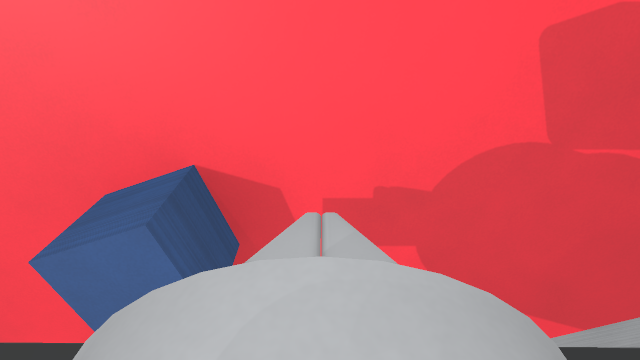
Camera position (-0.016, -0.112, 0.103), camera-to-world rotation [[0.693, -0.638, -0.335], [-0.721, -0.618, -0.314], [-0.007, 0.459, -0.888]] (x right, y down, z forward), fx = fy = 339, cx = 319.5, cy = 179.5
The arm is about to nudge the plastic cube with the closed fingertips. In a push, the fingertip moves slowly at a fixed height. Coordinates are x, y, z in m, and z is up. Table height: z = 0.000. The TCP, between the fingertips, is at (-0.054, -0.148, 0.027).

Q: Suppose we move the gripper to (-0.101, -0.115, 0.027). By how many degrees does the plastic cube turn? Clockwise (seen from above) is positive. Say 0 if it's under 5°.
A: -42

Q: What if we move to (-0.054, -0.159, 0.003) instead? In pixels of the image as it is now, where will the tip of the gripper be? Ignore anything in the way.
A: (343, 198)

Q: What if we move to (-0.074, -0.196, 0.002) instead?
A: (371, 284)

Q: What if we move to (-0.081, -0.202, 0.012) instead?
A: (373, 321)

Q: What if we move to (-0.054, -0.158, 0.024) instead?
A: (346, 234)

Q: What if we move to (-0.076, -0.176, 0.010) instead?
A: (334, 273)
